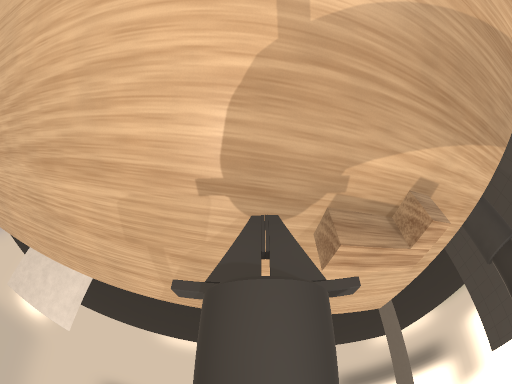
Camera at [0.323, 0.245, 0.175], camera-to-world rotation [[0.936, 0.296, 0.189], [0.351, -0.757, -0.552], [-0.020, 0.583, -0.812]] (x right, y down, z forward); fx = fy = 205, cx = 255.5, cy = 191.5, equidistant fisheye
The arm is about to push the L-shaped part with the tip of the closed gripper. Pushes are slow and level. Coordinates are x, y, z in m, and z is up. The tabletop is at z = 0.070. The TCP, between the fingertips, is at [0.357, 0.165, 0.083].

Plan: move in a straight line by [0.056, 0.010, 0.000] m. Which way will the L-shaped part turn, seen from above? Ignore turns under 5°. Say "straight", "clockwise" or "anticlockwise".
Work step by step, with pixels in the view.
The push goes from [264, 219] to [345, 229].
In the view, it goes mostly right.
The center of mass is at [387, 238]. Projected to the push's height, it's at [384, 233].
The push's line passes through the center of mass.
Pushing right, through the center of mass, slides it with almost no turn.
Answer: straight

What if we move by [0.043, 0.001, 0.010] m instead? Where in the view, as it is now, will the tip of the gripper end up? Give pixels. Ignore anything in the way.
[326, 244]

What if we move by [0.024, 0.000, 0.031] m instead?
[306, 268]
